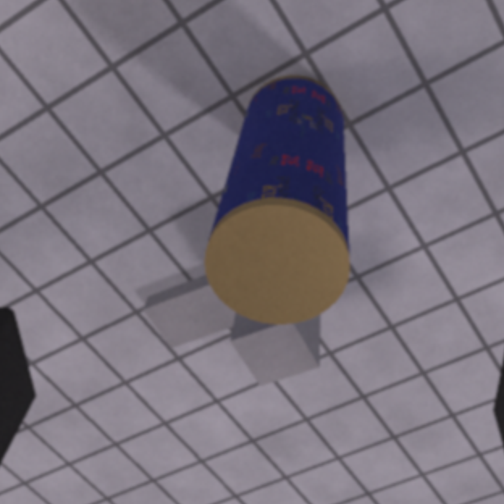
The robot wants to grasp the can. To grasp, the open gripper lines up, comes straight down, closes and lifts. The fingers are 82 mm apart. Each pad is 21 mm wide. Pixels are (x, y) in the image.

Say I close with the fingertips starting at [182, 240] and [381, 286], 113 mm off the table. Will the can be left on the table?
No
